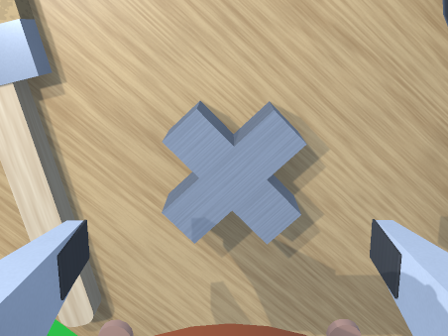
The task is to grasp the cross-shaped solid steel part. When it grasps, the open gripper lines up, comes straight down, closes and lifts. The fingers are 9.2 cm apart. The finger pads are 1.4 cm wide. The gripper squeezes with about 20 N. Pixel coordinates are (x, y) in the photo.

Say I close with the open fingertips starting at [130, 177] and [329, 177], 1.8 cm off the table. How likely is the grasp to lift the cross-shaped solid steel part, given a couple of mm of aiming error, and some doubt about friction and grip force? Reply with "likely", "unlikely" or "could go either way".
could go either way
